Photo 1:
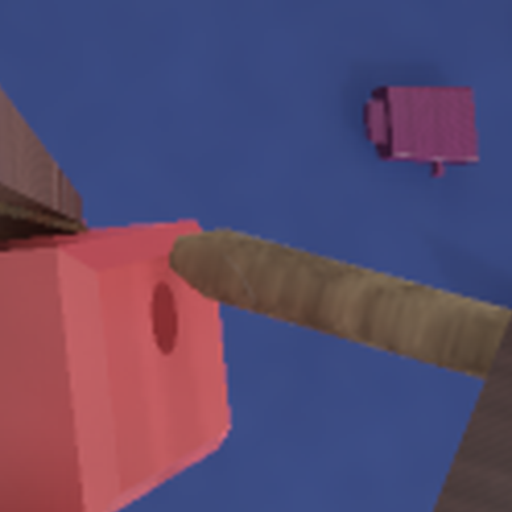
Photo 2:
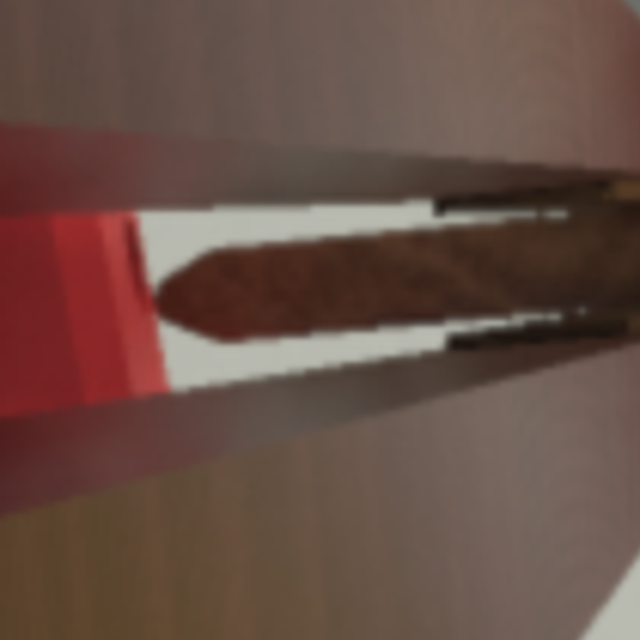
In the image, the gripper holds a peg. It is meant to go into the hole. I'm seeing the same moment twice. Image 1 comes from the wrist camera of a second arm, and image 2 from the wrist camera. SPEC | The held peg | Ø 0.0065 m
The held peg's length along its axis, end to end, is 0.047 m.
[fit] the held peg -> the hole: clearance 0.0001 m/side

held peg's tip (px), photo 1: (174, 251)
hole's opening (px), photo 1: (164, 318)
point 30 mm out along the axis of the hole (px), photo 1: (499, 294)
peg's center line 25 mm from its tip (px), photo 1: (440, 328)
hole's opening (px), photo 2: (136, 266)
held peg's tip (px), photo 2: (164, 301)
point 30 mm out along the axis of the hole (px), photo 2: (602, 187)
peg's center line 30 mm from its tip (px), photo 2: (599, 260)
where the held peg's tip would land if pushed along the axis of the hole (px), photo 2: (154, 302)
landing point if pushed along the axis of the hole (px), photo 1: (167, 252)
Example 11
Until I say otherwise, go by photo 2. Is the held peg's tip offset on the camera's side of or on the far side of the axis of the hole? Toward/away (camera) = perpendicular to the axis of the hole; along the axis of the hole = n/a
far side
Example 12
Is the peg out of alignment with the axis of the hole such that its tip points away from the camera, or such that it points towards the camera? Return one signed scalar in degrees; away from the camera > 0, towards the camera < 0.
+20.3
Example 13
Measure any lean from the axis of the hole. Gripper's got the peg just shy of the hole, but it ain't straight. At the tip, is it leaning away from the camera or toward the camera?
Away
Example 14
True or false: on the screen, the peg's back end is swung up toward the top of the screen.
False
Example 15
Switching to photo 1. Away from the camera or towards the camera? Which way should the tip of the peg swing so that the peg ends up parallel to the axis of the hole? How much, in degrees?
away, 5.4°
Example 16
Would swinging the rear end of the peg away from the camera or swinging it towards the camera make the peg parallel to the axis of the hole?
towards
